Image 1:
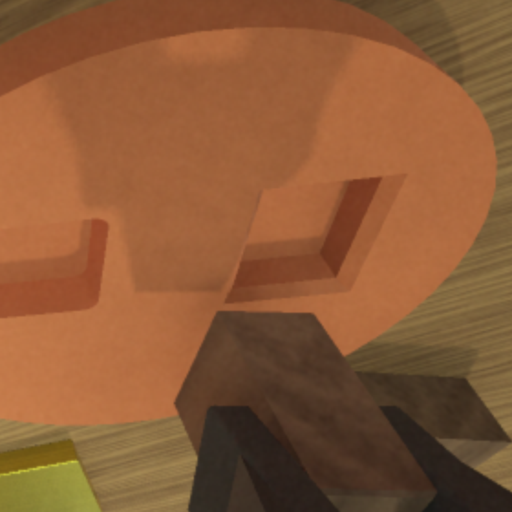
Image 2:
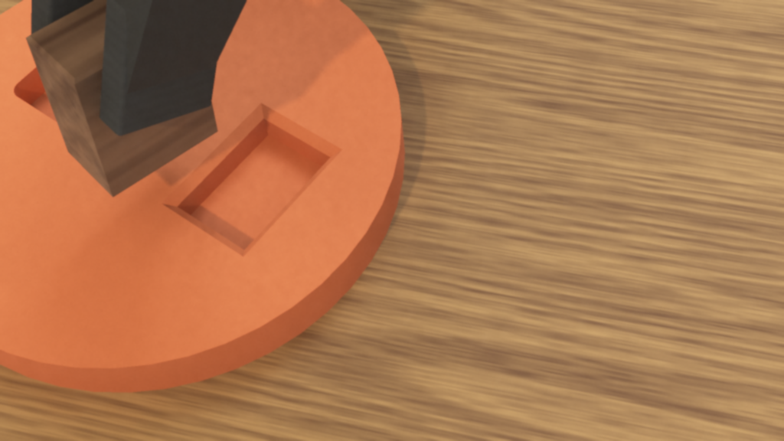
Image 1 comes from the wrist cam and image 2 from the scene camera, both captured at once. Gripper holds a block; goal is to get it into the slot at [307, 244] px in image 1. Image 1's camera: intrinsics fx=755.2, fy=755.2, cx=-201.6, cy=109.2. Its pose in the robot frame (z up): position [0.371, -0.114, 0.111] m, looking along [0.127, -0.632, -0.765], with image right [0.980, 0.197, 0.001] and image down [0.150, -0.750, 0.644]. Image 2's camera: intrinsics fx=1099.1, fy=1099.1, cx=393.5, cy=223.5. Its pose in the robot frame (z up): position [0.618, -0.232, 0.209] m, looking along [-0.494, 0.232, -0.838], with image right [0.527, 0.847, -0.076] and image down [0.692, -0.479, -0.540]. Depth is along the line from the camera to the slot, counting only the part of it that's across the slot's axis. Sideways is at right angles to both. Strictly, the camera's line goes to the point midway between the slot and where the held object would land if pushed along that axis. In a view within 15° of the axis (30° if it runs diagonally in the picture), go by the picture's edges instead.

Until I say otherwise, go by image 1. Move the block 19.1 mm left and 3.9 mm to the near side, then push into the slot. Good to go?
No. That move goes the wrong way. Swing the block's rear end 3° left and 6° to the far side, pivoting on its leading end. Turn it 10° counterclockwise, as seen from its rear end. Shift the block 19.1 mm right and 3.9 mm to the near side. Then guide it straight in.
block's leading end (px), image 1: (238,357)
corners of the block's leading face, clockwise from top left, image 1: (217,310), (306,312), (256,400), (176,398)
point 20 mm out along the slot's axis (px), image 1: (373,343)
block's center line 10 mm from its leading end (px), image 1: (266,407)
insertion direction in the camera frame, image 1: [0.00, -0.64, 0.76]
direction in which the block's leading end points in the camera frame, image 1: [0.02, -0.56, 0.83]
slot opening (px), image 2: (252,176)
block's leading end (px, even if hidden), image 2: (144,143)
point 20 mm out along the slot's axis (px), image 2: (233,117)
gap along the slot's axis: 13.6 mm
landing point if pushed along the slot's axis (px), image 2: (161,182)
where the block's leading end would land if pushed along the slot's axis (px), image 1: (206,294)
